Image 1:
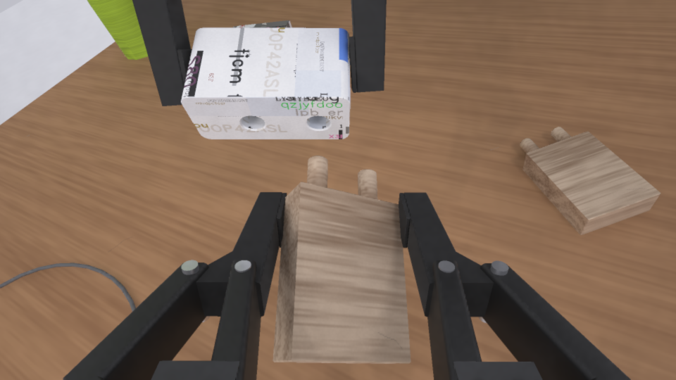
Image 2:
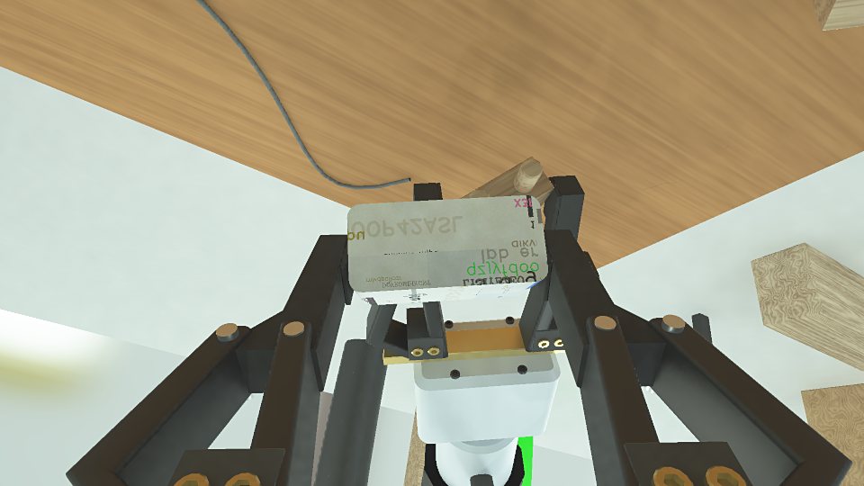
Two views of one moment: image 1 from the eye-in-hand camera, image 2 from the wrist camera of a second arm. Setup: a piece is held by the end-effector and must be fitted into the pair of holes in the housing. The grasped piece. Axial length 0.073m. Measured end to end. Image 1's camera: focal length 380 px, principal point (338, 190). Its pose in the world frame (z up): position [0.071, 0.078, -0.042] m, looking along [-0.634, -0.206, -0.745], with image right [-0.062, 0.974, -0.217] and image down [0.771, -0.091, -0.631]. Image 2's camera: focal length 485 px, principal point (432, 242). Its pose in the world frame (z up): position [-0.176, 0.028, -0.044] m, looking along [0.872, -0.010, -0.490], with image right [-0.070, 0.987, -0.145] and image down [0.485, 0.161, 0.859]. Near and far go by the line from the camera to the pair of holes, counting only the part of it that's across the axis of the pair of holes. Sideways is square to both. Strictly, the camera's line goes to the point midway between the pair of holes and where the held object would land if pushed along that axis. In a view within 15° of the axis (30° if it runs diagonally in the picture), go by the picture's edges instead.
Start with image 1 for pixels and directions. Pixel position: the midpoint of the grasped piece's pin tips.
(343, 166)
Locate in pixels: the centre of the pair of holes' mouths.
(285, 123)
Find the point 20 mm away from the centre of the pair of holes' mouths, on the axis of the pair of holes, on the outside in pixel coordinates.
(282, 174)
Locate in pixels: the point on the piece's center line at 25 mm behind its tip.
(343, 223)
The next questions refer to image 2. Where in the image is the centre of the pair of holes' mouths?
(456, 257)
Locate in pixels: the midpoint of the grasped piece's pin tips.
(506, 183)
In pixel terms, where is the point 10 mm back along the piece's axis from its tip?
(501, 193)
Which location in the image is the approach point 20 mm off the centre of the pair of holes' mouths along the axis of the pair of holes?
(452, 268)
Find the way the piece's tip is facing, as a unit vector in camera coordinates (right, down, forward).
[0.03, -0.25, -0.97]
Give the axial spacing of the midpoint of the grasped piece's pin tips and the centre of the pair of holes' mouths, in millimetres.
3
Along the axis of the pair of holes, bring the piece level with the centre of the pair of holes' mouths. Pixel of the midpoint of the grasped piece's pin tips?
(507, 180)
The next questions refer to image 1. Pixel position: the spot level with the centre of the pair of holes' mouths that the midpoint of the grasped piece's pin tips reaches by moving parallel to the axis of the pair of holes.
(343, 160)
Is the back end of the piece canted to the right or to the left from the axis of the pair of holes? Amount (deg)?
0.2° left
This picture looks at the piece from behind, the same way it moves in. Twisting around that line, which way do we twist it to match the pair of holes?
Counterclockwise.
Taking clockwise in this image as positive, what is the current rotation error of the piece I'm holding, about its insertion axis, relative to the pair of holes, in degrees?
+28.2°
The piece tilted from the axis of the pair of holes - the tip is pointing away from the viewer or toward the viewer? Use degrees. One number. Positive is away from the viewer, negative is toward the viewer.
0.8
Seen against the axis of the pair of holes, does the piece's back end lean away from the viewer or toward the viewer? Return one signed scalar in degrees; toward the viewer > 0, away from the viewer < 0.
0.8
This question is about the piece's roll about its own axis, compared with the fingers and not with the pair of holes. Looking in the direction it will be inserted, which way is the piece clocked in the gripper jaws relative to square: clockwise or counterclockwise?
Clockwise
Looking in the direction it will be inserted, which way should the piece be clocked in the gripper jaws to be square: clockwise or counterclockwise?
Counterclockwise
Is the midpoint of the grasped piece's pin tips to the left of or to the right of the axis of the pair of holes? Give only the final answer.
Right
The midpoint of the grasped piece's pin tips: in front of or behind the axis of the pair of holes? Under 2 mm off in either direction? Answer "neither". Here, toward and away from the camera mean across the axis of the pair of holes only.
Behind
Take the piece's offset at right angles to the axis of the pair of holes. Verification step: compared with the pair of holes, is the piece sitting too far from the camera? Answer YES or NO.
YES
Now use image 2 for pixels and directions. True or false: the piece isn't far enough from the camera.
False
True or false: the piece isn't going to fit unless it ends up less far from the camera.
True
